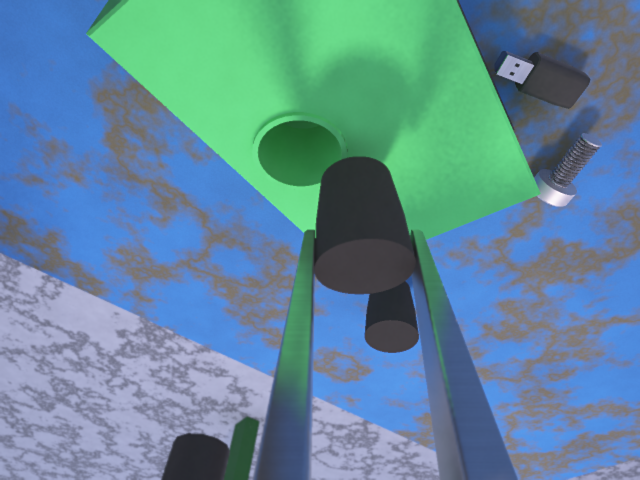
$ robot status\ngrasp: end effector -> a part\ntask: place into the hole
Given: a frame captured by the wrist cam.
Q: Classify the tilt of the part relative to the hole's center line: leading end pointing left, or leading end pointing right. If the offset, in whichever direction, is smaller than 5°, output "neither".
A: neither
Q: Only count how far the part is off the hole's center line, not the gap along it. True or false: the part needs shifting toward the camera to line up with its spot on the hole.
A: True
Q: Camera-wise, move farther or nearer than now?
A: Nearer
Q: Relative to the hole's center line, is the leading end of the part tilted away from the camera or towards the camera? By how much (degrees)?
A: towards, 4°
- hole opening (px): (299, 155)
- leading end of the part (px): (356, 182)
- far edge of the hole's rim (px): (302, 186)
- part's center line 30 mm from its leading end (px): (363, 254)
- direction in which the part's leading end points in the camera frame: [-0.04, -0.81, 0.59]
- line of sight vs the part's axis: 47°
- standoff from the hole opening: 8.9 mm
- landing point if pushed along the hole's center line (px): (354, 165)
